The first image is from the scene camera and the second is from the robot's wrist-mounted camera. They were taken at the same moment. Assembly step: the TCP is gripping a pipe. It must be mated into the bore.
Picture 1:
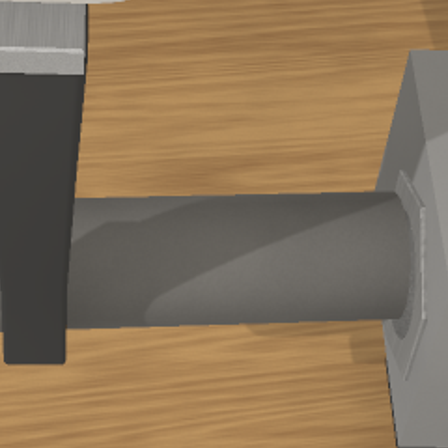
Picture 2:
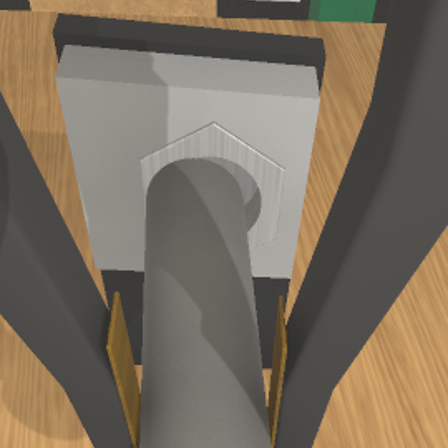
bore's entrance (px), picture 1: (401, 273)
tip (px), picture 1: (394, 255)
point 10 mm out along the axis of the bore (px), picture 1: (360, 273)
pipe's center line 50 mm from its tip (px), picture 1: (190, 260)
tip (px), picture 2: (195, 204)
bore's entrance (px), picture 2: (213, 202)
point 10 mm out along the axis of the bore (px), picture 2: (212, 222)
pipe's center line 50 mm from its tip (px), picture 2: (200, 317)
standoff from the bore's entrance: 1.0 mm
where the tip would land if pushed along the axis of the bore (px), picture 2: (195, 202)
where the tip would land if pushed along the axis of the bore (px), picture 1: (398, 255)
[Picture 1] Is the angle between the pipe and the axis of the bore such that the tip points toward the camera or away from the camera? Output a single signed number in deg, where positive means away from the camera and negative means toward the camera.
2
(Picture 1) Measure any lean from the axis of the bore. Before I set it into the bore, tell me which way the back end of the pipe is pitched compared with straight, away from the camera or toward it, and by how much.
Toward the camera by 2°
